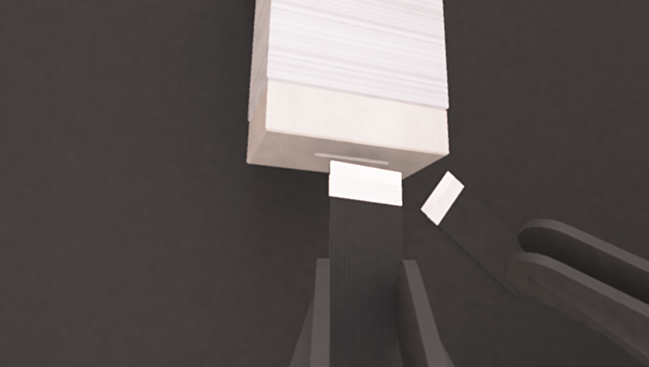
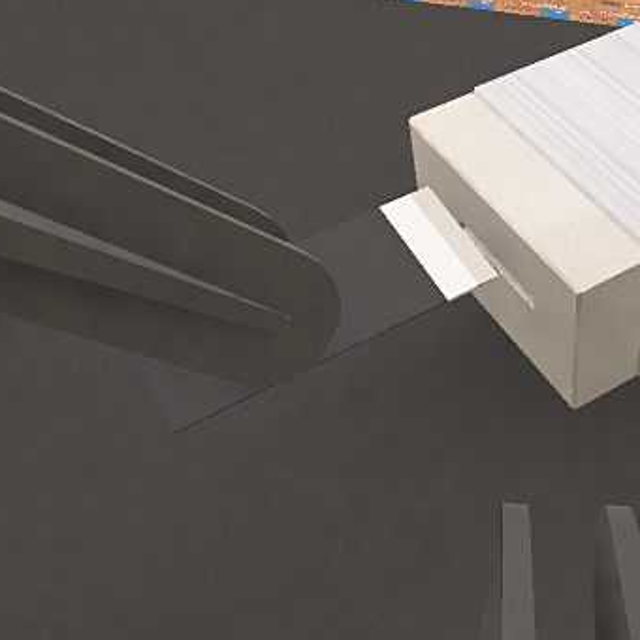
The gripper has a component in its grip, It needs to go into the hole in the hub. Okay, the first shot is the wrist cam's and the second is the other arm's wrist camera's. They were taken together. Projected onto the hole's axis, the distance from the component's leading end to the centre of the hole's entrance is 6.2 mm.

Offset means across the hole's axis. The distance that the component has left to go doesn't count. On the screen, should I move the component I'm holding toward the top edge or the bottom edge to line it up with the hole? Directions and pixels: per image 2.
bottom
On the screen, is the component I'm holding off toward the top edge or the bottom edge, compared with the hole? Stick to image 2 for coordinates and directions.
top
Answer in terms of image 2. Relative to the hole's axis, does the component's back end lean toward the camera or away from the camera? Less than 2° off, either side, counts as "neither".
neither
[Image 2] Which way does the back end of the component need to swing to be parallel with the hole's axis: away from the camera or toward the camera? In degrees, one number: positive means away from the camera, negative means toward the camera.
0
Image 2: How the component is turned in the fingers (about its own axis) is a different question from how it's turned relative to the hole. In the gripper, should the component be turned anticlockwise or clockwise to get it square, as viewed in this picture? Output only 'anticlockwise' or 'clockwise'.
anticlockwise
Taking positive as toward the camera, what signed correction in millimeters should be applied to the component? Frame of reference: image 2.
-8 mm
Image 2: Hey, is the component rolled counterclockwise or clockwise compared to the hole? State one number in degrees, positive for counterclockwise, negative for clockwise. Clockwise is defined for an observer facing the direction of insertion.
-8
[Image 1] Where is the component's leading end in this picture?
(366, 167)
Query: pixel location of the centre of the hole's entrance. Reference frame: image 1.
(353, 158)
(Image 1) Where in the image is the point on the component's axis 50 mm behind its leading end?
(367, 349)
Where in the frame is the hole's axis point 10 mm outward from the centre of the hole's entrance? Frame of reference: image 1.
(353, 189)
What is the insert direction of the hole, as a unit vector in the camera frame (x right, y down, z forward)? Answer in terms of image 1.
[0.02, -0.96, 0.27]
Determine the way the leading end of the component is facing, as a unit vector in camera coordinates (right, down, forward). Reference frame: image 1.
[0.02, -0.96, 0.27]
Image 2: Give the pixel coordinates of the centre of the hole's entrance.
(495, 262)
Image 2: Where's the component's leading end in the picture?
(462, 230)
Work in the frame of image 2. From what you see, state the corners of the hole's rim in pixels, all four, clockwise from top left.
(460, 221), (532, 298), (532, 306), (461, 229)
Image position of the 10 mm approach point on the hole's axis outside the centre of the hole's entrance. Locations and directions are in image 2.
(449, 284)
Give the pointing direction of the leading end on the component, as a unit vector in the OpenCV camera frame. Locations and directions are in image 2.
[0.84, -0.43, 0.31]
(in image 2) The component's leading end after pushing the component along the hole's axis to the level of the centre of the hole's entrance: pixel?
(492, 216)
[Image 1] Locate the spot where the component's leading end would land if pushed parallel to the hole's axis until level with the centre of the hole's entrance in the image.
(366, 147)
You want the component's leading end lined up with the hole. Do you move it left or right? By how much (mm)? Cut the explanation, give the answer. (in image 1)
Left, 4 mm
